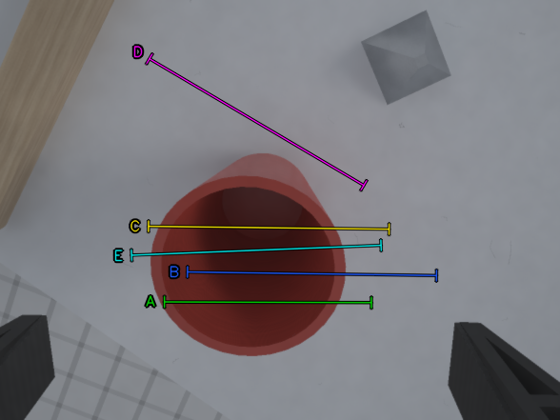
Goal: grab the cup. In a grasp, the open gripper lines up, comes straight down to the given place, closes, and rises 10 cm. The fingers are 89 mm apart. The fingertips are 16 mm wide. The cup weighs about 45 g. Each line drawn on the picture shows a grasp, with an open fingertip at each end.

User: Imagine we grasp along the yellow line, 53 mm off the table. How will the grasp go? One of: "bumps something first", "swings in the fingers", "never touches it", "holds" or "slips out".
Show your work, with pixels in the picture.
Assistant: Open fingertips: [148, 226] and [389, 229]
Way in: clear.
The fingers overlap it by 28 mm from their tips.
Width at the pads: 62 mm
Once gripped, the pads press on it head-on.
Weight: about 45 g
Center of mass: [257, 227], 6 mm horizontally from the middle of where it's gripped
The pads can hold that.
Answer: holds
